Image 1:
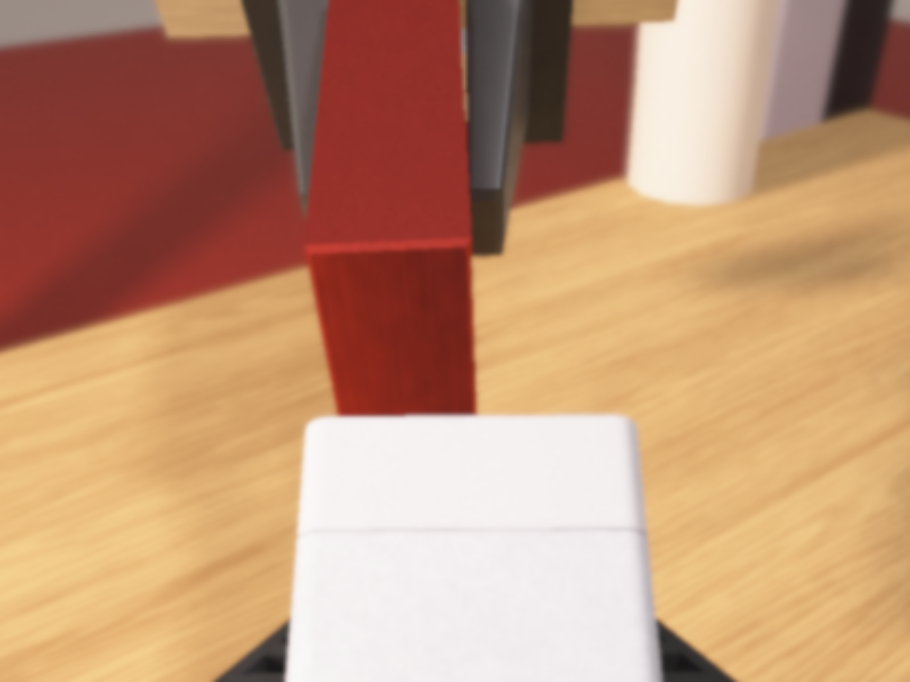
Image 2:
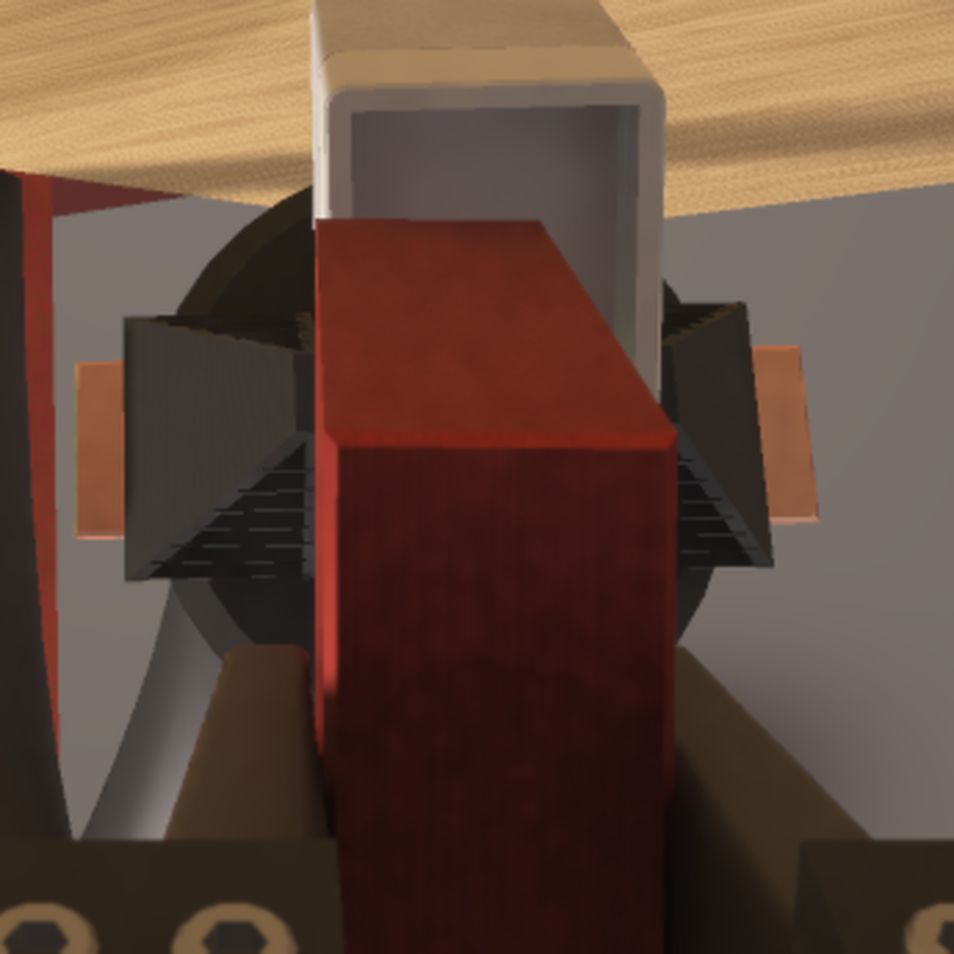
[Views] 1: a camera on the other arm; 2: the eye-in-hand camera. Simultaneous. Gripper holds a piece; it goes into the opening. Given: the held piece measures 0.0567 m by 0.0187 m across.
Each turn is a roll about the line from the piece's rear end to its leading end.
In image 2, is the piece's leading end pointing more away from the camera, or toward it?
away
